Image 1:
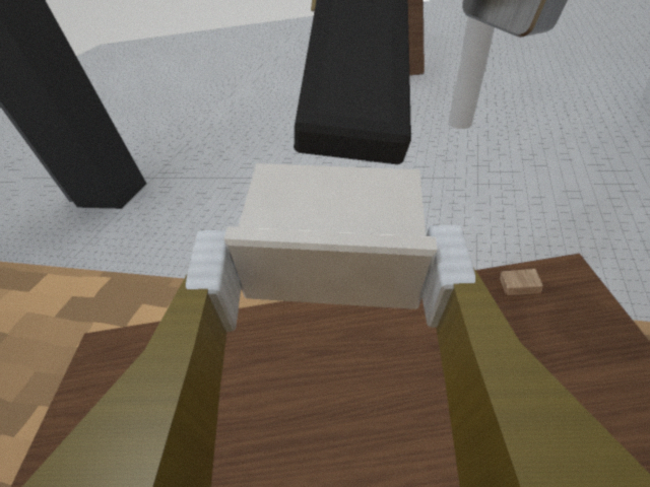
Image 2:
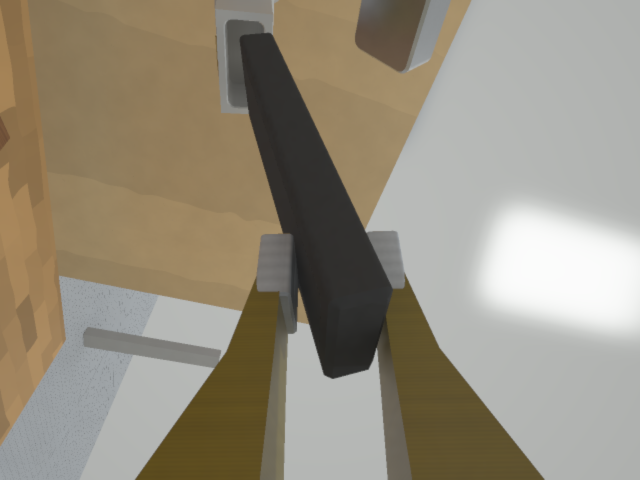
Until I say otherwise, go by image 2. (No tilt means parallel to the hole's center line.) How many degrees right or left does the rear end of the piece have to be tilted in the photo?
8° left.
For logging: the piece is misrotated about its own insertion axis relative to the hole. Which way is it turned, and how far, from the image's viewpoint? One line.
counterclockwise 6 degrees
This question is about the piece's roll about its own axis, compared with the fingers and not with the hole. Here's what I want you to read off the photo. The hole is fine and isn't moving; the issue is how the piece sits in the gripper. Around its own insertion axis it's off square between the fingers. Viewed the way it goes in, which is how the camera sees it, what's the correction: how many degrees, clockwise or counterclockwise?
3 degrees counterclockwise
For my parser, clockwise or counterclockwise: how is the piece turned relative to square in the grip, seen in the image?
clockwise
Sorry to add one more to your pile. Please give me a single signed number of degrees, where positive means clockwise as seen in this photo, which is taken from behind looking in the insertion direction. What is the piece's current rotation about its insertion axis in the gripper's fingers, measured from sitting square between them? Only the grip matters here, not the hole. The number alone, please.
3
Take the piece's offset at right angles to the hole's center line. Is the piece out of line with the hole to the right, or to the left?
right
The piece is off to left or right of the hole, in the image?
Right
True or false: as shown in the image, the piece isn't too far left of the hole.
True
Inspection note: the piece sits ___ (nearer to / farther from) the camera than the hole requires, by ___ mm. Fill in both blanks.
Nearer to, 2.5 mm
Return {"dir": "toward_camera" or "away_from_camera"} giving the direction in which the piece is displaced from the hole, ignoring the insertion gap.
{"dir": "toward_camera"}
